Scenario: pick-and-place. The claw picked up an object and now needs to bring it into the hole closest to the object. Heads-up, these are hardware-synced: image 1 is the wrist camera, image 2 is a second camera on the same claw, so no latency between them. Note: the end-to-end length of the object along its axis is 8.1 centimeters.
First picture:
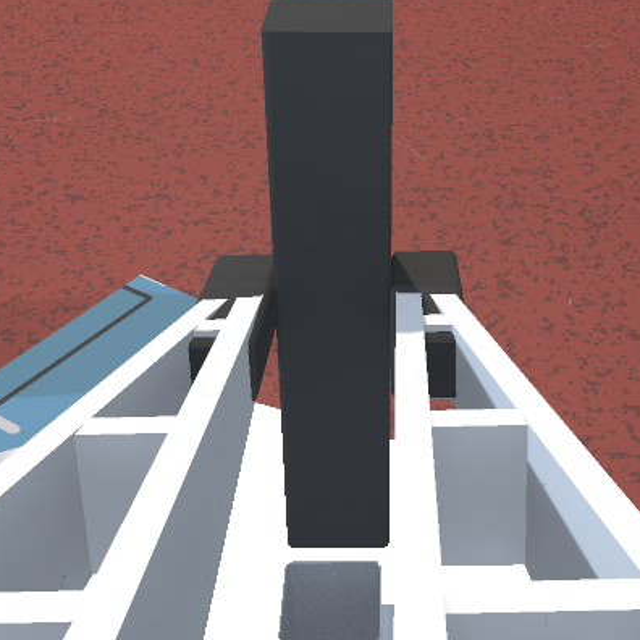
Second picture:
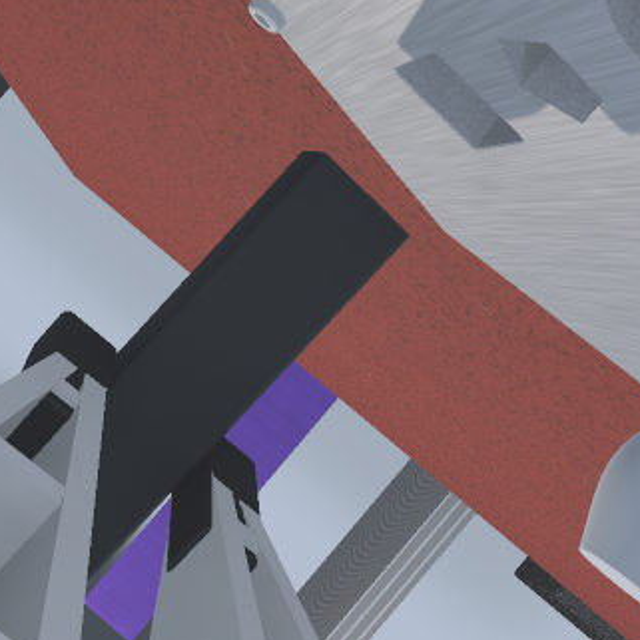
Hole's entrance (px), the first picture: [331, 599]
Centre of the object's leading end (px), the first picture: [340, 512]
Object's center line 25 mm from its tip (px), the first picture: [337, 383]
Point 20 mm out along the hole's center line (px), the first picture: [325, 514]
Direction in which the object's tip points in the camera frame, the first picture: [-0.01, 0.88, 0.47]
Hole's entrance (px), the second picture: [455, 104]
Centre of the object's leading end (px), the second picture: [354, 192]
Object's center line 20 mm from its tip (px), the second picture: [251, 303]
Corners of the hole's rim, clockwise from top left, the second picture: [392, 70], [434, 52], [524, 141], [474, 149]
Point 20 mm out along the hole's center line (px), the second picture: [356, 221]
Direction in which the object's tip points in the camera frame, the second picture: [0.68, -0.73, -0.06]
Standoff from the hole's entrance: 17 mm
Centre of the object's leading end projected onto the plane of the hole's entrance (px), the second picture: [435, 96]
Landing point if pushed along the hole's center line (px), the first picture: [344, 583]

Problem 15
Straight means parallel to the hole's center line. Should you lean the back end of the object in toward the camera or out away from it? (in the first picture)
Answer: toward

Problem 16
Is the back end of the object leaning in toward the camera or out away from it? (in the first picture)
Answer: away

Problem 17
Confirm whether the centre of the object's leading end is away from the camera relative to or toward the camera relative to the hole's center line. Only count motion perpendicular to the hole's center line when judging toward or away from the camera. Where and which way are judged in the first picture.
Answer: Away

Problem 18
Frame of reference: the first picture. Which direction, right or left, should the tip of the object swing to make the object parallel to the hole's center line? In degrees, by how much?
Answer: 2° right

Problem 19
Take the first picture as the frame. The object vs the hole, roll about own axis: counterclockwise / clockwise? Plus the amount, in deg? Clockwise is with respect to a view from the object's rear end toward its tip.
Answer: 0°

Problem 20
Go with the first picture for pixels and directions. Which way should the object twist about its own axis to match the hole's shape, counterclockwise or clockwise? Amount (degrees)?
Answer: 0°
